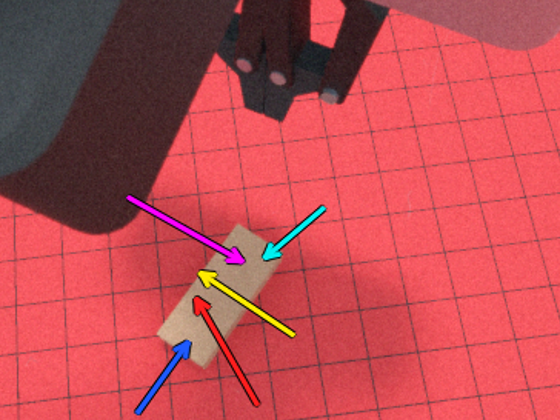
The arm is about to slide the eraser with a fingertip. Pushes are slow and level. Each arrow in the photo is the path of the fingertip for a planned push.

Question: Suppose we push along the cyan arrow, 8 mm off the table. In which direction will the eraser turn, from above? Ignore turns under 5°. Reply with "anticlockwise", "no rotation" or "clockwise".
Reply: no rotation
